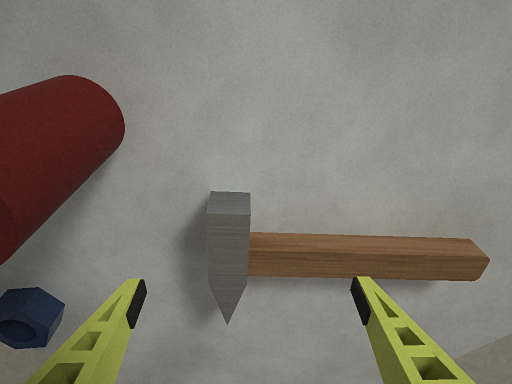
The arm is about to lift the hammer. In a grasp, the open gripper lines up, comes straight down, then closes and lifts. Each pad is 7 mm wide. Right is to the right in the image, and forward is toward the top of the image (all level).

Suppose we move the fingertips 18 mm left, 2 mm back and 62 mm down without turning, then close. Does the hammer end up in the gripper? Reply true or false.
true

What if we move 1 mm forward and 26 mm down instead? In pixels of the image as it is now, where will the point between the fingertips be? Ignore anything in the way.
[249, 237]

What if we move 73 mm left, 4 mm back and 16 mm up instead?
[26, 333]

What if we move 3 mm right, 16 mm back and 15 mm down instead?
[257, 283]

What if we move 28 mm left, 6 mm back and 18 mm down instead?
[184, 263]
